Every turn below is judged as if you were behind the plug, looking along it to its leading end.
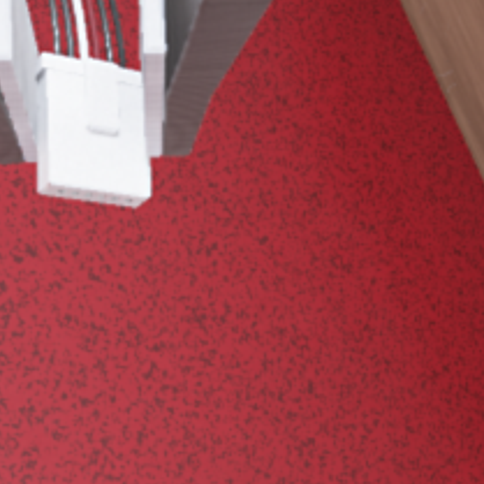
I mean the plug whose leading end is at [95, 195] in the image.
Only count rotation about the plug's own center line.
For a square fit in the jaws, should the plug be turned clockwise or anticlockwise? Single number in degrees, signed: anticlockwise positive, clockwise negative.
-26
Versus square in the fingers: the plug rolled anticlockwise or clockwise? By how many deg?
26° anticlockwise
